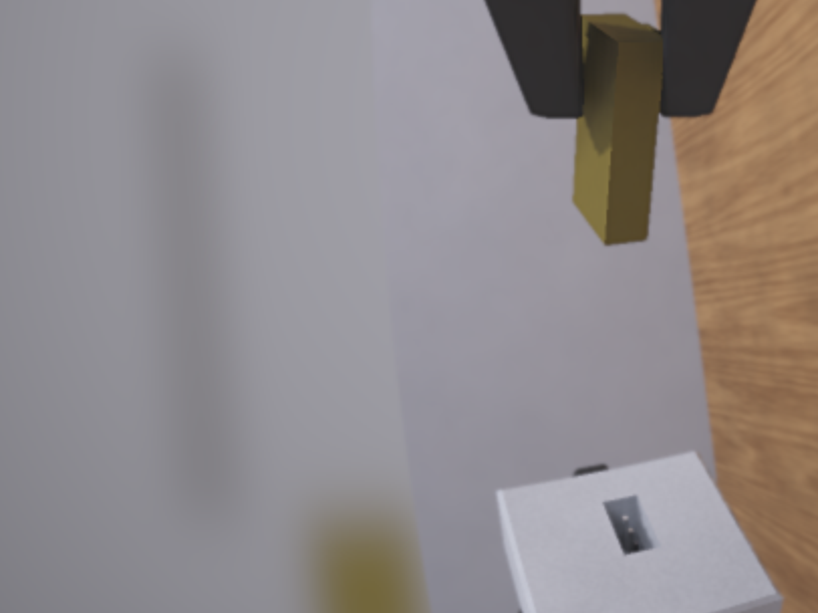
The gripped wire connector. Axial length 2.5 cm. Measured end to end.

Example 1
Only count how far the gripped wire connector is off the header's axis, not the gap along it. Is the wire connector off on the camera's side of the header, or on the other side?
the camera's side
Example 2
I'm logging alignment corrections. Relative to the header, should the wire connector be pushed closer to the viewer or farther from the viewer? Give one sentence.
It should be pushed farther from the viewer.
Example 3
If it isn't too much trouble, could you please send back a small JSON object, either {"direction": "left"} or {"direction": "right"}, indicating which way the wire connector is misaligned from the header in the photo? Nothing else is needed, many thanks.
{"direction": "left"}
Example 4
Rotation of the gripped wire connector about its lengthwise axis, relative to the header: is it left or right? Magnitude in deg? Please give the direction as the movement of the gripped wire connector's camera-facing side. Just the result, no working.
5 deg right
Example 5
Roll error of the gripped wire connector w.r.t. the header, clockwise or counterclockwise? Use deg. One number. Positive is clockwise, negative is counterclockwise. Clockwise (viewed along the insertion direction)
-5
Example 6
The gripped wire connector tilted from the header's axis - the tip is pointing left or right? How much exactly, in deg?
4 deg left
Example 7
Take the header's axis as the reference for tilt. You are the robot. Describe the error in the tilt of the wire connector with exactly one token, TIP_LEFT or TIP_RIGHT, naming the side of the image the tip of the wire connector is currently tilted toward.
TIP_LEFT
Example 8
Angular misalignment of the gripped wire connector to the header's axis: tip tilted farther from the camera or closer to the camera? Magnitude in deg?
0 deg
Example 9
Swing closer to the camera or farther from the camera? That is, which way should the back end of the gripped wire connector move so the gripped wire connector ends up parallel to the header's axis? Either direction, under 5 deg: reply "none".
none
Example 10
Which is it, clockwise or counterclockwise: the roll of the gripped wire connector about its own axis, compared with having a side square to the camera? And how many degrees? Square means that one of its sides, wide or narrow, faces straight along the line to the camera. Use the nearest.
22 deg counterclockwise
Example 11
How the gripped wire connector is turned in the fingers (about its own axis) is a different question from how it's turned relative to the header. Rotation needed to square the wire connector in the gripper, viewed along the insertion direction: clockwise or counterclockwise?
Clockwise
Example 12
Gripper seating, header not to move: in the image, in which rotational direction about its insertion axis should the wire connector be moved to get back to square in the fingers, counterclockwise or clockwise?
Clockwise
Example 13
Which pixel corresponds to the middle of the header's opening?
[630, 524]
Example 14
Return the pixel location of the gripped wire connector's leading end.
[608, 222]
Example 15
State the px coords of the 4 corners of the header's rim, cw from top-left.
[602, 502], [637, 494], [661, 546], [624, 555]
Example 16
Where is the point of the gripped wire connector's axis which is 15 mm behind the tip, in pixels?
[616, 108]
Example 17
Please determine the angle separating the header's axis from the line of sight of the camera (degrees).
42
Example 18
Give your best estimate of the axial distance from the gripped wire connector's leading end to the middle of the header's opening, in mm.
57.9
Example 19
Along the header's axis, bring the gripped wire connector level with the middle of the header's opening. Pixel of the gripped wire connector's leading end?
[614, 537]
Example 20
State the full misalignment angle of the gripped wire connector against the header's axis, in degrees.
4
